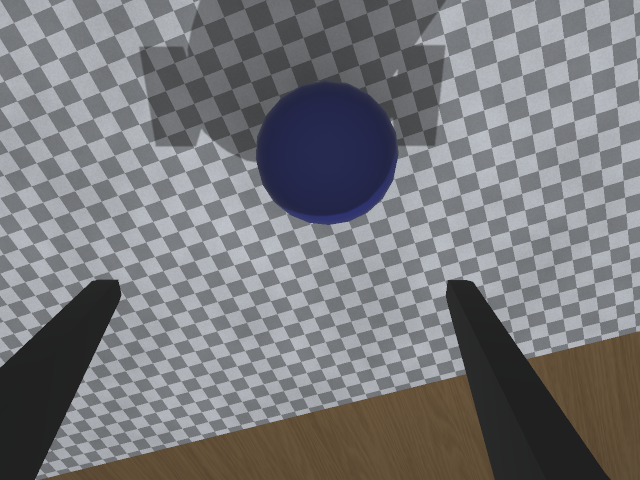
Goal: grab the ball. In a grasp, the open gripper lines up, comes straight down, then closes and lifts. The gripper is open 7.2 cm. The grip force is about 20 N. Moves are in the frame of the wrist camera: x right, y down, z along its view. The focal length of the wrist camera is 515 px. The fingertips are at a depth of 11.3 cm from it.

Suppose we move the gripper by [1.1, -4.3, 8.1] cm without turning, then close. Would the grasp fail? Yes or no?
No
